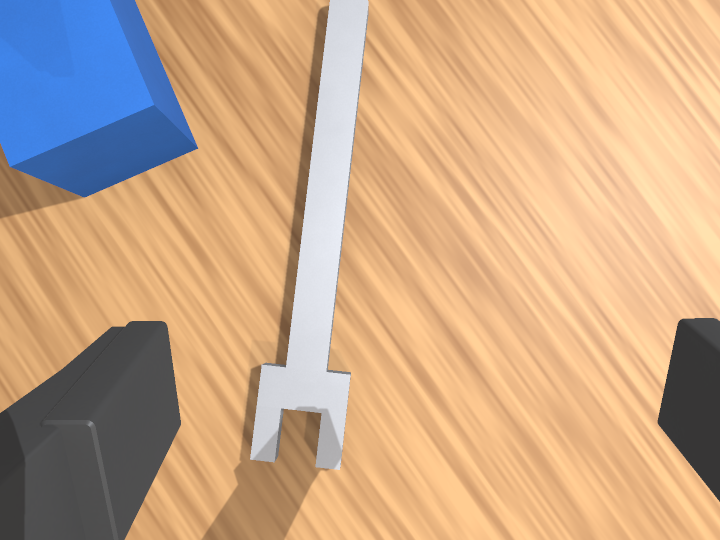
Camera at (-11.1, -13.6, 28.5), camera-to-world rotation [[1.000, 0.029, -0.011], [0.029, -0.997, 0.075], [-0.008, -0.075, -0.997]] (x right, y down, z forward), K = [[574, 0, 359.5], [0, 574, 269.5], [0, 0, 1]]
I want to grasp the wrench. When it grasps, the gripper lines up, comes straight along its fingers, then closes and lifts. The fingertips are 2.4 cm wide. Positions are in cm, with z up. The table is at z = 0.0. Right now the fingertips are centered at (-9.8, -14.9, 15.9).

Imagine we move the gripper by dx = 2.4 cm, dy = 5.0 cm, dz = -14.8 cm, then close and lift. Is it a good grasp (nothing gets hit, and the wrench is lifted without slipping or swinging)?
No.
